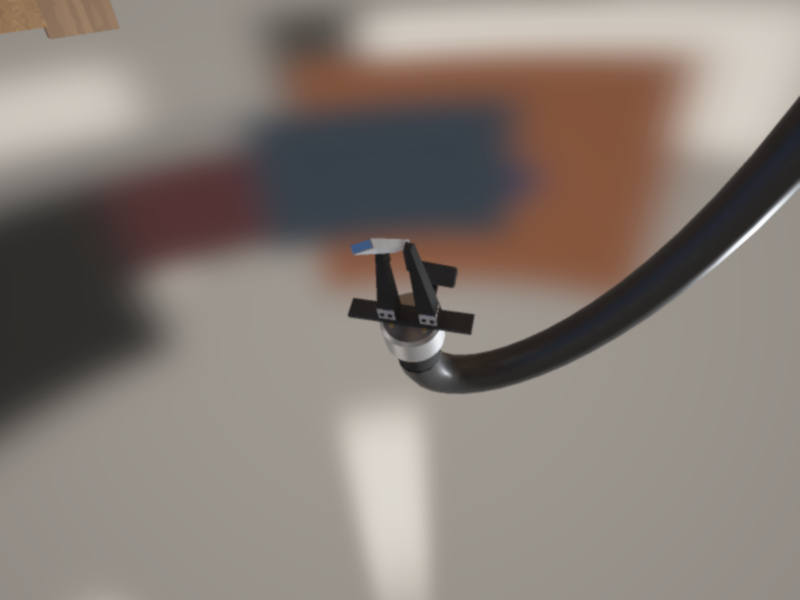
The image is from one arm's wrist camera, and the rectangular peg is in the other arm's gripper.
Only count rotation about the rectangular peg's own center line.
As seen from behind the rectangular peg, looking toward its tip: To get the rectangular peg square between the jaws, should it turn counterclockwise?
Yes
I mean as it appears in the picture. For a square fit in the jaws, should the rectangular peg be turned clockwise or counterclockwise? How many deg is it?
Clockwise, 23 degrees
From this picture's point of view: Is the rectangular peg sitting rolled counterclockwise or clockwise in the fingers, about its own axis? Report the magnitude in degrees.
Counterclockwise, 23 degrees
